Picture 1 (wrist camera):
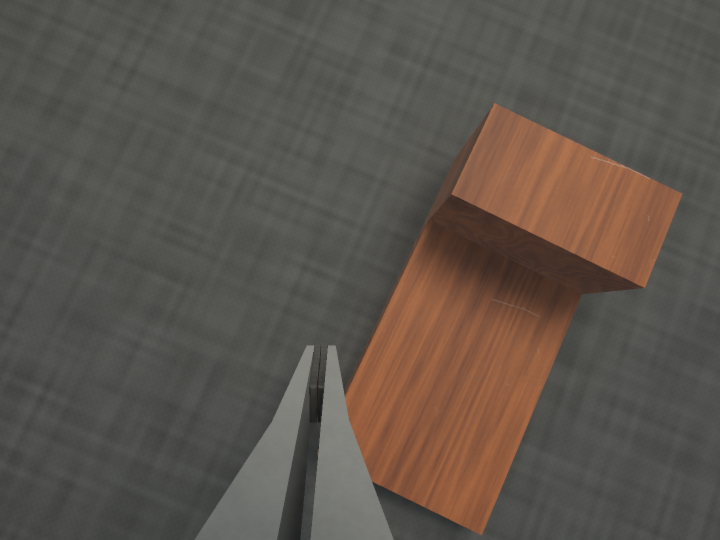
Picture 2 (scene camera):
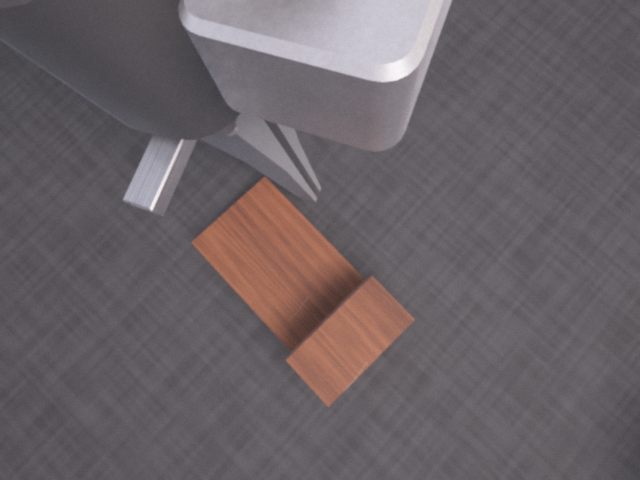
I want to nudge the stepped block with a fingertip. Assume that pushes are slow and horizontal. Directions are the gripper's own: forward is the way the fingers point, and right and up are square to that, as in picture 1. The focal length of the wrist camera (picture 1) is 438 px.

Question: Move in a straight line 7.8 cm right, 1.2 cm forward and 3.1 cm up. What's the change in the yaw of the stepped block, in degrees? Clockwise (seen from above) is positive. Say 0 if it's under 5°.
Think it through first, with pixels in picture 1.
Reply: The push goes from (321, 359) to (556, 257).
In picture 1, it goes mostly right.
The center of mass is at (494, 285).
The push's line passes through the center of mass.
Pushing right, through the center of mass, slides it with almost no turn.
Answer: 0
